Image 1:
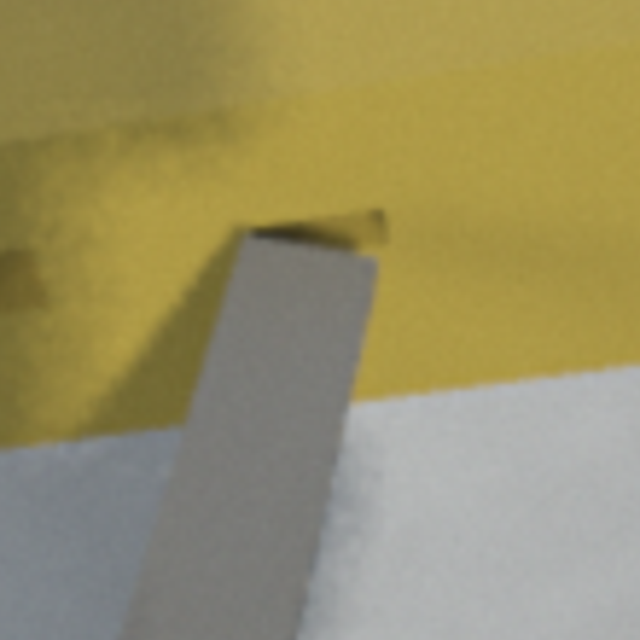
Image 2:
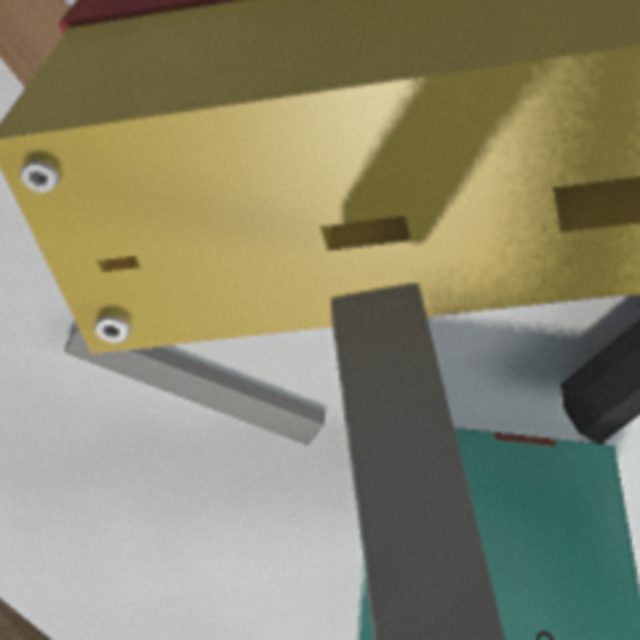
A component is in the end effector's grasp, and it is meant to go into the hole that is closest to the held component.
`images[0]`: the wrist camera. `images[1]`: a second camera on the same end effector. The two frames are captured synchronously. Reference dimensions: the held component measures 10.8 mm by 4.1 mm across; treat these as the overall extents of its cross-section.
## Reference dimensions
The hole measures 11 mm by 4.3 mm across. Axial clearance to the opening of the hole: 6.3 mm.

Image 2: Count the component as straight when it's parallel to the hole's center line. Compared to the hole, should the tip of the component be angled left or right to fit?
Right.

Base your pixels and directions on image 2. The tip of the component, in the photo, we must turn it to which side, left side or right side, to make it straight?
right

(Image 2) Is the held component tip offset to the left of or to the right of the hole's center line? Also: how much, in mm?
right, 1.8 mm

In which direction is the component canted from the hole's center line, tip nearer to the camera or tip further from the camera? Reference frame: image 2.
nearer

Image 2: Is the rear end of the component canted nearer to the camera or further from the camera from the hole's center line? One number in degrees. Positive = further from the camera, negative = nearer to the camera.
4

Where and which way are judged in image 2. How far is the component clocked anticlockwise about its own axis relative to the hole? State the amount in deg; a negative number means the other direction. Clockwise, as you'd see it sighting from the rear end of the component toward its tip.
-12

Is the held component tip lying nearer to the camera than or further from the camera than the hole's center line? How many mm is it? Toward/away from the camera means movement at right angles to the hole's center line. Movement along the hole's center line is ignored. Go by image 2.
further, 3.3 mm

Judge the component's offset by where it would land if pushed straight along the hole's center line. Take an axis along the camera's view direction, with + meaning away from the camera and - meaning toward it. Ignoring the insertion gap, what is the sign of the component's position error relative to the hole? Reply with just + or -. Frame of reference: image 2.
+

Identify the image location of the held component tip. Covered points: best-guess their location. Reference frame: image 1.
[311, 260]

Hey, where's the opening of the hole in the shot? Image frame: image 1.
[320, 236]

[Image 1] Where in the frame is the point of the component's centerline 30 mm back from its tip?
[237, 534]

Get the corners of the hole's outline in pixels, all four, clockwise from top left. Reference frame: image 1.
[251, 228], [383, 208], [389, 245], [259, 264]

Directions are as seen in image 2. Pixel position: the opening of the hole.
[365, 233]

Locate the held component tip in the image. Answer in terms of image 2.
[374, 296]

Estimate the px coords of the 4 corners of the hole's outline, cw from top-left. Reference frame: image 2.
[319, 226], [404, 215], [412, 241], [327, 251]

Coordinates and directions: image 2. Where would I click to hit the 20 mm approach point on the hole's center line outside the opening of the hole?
[348, 383]

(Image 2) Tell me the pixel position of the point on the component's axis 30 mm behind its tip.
[429, 592]

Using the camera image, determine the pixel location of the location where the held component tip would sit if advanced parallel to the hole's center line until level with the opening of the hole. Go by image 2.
[378, 254]

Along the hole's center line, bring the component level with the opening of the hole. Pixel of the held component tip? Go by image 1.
[305, 206]

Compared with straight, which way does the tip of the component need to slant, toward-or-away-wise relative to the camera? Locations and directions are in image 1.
Toward the camera
